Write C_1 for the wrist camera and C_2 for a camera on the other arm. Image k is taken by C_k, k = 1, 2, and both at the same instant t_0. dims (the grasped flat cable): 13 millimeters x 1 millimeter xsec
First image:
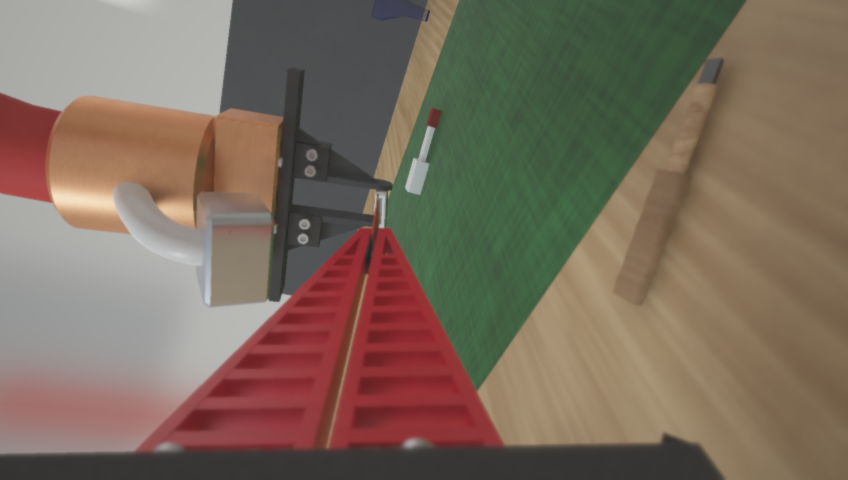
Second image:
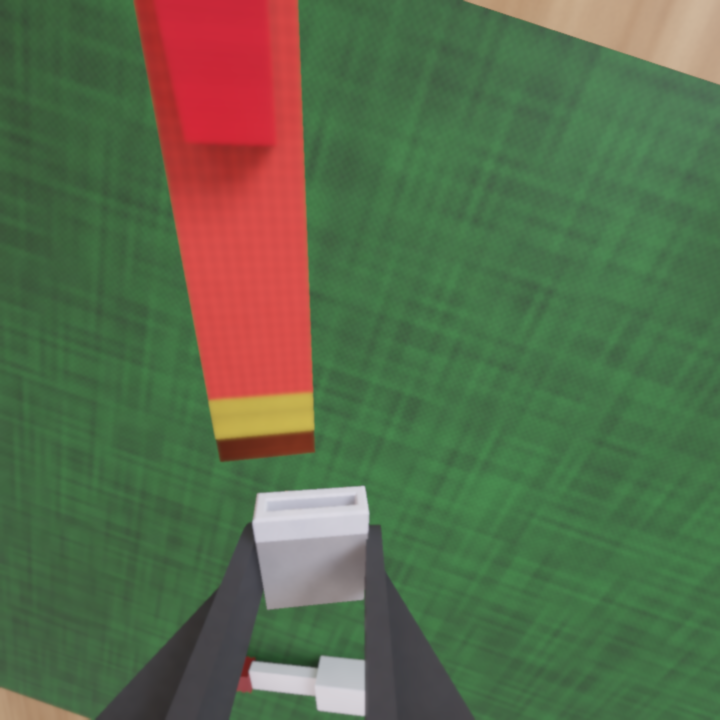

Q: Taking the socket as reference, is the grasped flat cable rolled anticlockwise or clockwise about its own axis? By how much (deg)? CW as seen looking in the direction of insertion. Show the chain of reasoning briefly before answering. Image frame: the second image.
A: Across its leading end, its midline runs from (220, 459) to (314, 450)
Matched to the socket, that would run from (221, 457) to (314, 452)
So it's rolled about 4° anticlockwise
Answer: 4° anticlockwise
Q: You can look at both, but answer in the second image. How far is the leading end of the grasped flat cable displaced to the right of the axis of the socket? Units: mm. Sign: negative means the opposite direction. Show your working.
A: Leading end at (268, 454), socket at (311, 501)
Gap along the axis ≈ 10.4 mm
Pushed straight in, it lands at (274, 504)
Its miss has a component of 37.3 px to the left
Scale that way ≈ 6.55 px/mm
Offset = 37.3 / 6.55 = 5.7 mm
Answer: -5.7
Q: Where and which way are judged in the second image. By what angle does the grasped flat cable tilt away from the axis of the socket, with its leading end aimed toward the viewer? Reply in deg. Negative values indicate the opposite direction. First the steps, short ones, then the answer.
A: If it were straight, the grasped flat cable would be seen about 48° from end-on
It's seen about 50° from end-on
Its back end leans 50 - 48 = 2° away from the viewer, so its leading end points toward the viewer
Answer: +2
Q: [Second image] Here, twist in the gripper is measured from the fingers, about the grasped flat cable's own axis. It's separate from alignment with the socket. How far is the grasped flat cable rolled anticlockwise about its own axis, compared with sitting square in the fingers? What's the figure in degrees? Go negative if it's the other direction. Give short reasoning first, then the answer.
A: Across its leading end, its midline runs from (220, 459) to (314, 450)
Square in the fingers, that would run from (220, 459) to (314, 450)
So it's rolled about 0°
Answer: 0
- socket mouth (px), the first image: (379, 211)
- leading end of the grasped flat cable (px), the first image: (378, 206)
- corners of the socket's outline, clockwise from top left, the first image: (378, 198), (382, 198), (381, 224), (377, 224)
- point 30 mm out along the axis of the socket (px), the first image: (374, 232)
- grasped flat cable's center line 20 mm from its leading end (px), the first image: (376, 220)
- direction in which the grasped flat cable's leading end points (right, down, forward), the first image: [-0.05, -0.37, 0.93]
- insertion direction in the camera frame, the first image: [-0.01, -0.37, 0.93]
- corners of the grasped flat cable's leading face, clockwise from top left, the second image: (221, 457), (314, 447), (314, 452), (220, 462)
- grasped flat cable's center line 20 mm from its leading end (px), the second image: (254, 322)
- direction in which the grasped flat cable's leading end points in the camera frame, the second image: [-0.02, 0.89, 0.45]
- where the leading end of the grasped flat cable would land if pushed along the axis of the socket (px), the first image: (380, 200)
